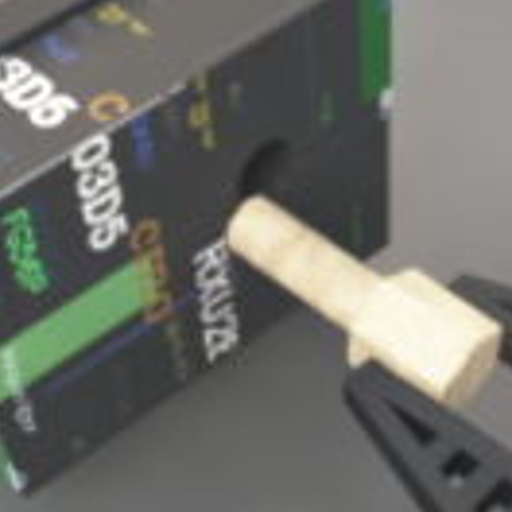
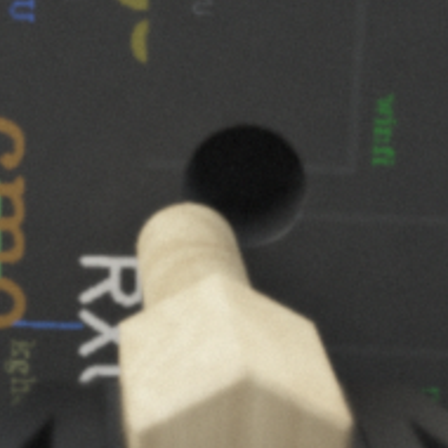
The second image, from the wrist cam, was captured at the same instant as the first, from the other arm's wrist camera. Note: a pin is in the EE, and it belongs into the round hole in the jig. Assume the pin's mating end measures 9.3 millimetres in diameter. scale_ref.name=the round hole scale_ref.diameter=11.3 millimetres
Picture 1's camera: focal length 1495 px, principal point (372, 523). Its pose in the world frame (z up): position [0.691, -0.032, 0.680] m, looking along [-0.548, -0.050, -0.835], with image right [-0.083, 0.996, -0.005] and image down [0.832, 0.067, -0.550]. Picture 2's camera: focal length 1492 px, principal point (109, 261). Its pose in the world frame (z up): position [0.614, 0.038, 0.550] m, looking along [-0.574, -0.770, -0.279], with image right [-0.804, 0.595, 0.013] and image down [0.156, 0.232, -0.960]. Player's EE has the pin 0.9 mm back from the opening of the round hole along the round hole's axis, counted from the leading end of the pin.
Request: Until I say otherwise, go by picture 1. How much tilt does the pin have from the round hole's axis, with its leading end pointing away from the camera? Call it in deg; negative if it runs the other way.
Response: -8
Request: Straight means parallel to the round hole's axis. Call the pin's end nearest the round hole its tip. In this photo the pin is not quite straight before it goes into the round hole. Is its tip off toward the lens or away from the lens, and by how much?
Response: Toward the lens, 8°
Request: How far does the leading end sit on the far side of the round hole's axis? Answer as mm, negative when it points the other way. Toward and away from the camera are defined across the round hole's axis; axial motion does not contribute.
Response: 2.5
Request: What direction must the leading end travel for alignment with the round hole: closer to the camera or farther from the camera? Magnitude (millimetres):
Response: closer, 2.5 mm
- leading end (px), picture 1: (247, 223)
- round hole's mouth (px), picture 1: (266, 173)
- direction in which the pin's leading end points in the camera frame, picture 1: [-0.77, -0.57, 0.28]
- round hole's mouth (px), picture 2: (244, 186)
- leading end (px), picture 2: (186, 250)
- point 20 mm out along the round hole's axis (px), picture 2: (243, 242)
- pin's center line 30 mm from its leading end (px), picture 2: (218, 392)
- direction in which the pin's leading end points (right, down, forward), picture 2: [-0.03, -0.36, 0.93]
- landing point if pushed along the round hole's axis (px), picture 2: (186, 248)
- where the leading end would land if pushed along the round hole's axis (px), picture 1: (244, 220)
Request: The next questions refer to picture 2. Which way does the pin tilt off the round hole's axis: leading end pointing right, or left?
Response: left
